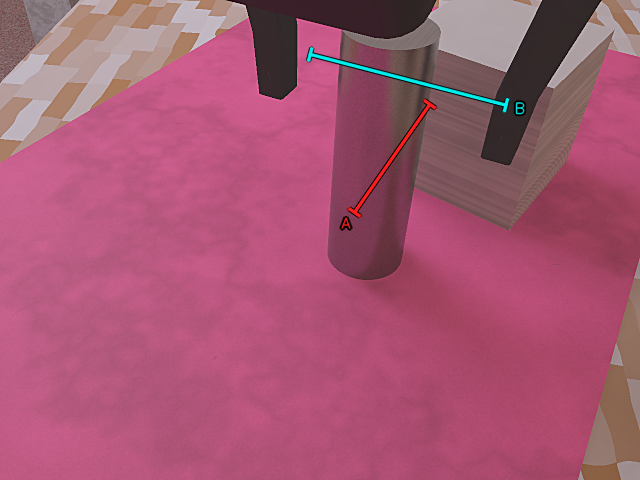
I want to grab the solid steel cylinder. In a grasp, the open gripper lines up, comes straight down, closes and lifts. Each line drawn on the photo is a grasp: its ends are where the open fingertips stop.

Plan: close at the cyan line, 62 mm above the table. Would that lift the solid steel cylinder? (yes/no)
no
